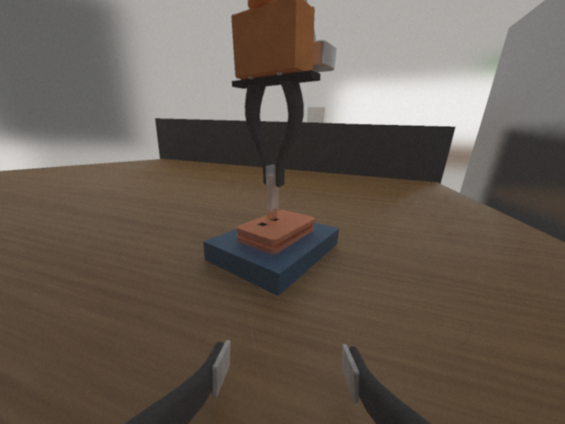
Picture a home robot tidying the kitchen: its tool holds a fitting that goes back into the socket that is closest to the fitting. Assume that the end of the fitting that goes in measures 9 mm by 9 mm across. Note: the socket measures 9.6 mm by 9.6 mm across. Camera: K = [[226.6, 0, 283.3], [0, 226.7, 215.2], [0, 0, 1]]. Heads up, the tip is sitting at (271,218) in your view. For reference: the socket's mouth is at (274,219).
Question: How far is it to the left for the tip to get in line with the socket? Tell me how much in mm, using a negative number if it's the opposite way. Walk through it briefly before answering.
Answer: Tip at (271,218), socket at (274,219)
Gap along the axis ≈ 2.2 mm
Pushed straight in, it lands at (271,219)
Its miss has a component of 2.6 px to the left
Scale that way ≈ 0.82 px/mm
Offset = 2.6 / 0.82 = 3.2 mm
=> -3.2
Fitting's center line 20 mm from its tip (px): (272,202)
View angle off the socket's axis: 71 degrees
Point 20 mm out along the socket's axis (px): (275,203)
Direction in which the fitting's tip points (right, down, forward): [-0.07, 0.95, 0.32]
